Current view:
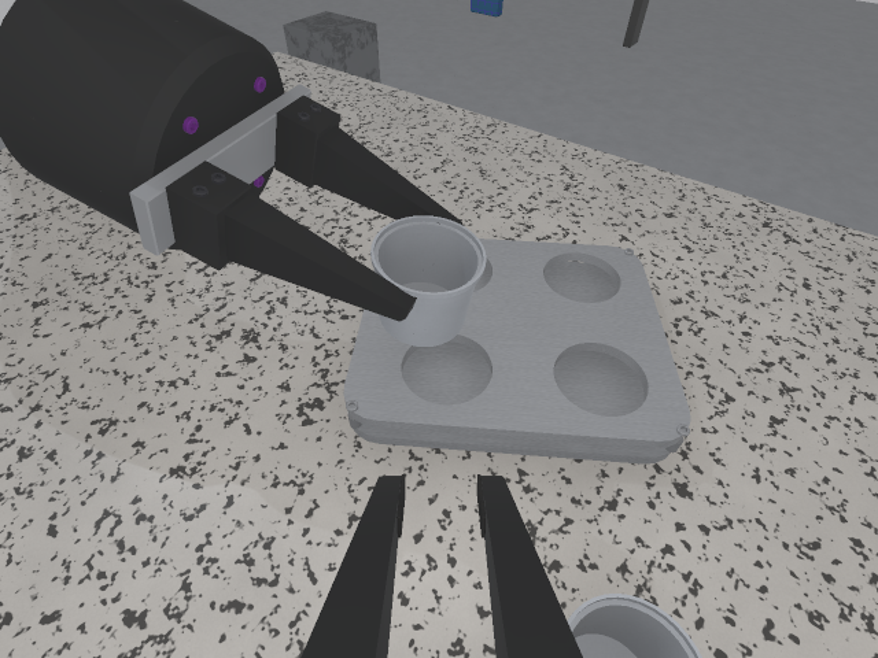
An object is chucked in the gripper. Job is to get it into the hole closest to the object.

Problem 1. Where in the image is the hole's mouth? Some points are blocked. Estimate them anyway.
(446, 366)

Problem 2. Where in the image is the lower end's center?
(422, 312)

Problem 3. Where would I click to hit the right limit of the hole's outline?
(492, 367)

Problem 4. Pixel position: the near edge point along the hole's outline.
(447, 404)

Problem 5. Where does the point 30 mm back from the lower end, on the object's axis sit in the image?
(428, 256)

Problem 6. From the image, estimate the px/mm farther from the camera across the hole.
1.8

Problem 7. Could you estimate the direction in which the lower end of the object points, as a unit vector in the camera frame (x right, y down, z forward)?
[-0.10, 0.63, 0.77]

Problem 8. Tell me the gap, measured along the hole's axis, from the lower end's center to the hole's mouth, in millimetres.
30.9 mm

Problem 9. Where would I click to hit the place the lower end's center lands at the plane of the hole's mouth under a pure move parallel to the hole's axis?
(423, 362)

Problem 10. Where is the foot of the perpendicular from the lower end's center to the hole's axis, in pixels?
(448, 317)

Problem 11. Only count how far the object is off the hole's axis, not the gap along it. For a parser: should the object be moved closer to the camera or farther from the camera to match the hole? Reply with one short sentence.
It should be moved closer to the camera.

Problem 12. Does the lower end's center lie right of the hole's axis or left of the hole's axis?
left

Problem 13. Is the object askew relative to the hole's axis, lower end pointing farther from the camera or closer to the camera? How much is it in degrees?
farther, 4°

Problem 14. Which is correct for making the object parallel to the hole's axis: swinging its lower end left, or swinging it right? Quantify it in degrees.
right, 5°

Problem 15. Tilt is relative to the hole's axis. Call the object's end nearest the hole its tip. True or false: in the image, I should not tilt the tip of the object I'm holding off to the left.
True

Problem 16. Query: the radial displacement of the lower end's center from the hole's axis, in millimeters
10.6 mm
